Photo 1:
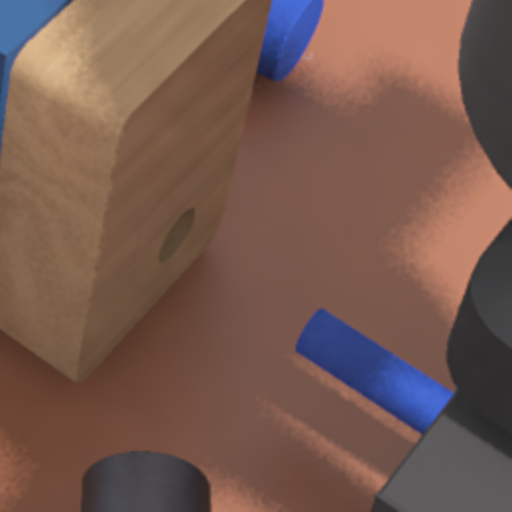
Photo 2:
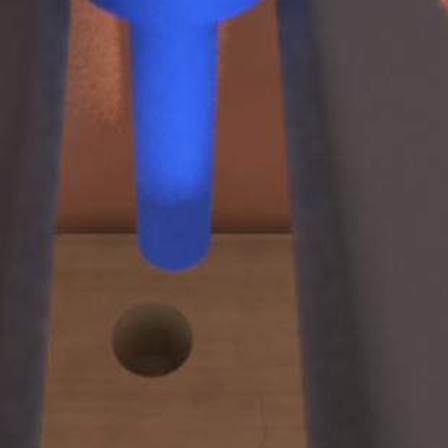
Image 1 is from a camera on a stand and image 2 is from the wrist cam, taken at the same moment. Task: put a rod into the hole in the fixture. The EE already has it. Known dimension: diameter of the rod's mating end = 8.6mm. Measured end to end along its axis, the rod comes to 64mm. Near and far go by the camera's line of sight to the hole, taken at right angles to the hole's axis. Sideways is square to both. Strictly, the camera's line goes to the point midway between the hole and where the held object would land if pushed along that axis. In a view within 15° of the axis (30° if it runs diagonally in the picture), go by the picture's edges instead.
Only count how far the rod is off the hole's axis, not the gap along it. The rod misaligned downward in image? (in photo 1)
Yes

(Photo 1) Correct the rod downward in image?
No

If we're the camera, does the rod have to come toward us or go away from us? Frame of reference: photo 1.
away from us

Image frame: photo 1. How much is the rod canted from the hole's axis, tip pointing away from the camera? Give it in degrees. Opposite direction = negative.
0

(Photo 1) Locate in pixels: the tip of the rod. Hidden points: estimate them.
[309, 329]

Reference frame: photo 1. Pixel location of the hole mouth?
[176, 235]

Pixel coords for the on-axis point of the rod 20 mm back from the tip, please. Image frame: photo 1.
[413, 398]

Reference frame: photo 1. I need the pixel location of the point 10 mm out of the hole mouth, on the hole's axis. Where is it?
[224, 266]

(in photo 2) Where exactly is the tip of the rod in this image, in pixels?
[173, 238]

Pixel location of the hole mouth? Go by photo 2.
[152, 338]

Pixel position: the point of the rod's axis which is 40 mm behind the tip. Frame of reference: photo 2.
[173, 8]

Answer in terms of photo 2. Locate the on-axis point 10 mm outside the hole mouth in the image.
[151, 301]

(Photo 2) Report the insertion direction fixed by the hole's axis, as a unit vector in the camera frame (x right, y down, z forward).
[0.00, 0.71, 0.70]

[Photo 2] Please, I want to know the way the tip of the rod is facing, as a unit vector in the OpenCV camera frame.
[0.00, 0.71, 0.70]

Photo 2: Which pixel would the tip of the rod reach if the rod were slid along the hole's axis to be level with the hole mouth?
[173, 352]

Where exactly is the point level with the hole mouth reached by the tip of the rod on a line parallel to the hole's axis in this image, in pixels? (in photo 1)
[169, 238]

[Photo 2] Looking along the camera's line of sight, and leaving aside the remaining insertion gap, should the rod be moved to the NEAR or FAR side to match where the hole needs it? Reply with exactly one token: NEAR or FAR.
FAR

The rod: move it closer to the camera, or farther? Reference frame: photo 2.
Farther
